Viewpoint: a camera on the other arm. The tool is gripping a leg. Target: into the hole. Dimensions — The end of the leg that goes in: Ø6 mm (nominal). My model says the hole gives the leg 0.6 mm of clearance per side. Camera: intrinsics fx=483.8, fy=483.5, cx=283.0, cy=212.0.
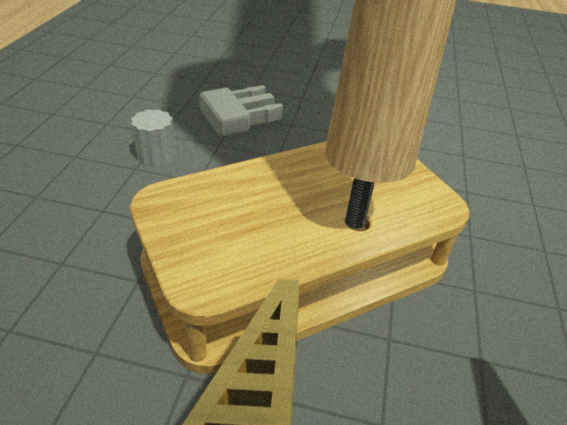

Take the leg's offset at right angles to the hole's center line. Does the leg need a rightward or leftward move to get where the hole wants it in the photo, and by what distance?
Rightward, 1 mm

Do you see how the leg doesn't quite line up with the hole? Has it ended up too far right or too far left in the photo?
It's ended up too far left.

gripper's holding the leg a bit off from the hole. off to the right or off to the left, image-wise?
to the left

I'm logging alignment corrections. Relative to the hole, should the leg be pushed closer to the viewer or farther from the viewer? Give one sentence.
It should be pushed farther from the viewer.

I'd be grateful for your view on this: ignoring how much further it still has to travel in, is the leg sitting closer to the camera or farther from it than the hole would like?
closer

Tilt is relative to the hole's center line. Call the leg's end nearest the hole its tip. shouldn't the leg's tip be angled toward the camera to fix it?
no

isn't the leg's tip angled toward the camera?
yes

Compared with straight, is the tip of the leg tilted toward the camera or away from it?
The tip is tilted 4° toward the camera.
